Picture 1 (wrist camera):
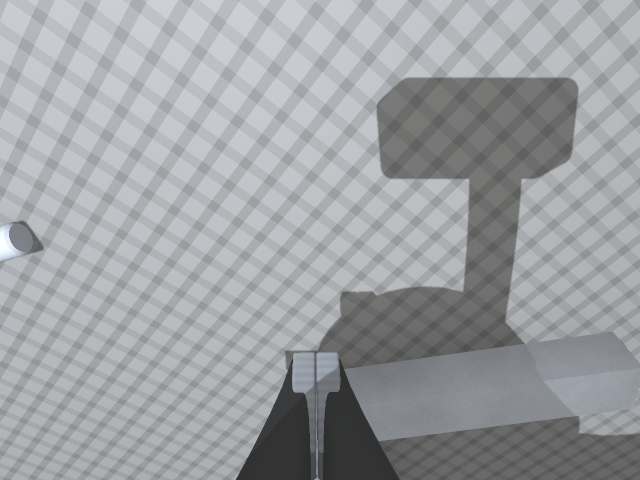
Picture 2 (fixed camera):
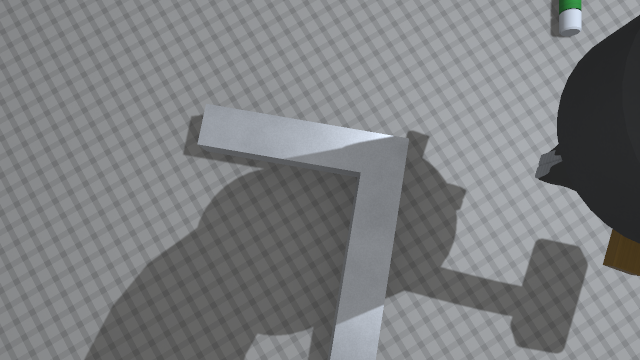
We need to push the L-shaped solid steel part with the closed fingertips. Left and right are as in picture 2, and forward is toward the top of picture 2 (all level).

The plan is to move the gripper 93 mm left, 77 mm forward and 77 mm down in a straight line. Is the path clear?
No.
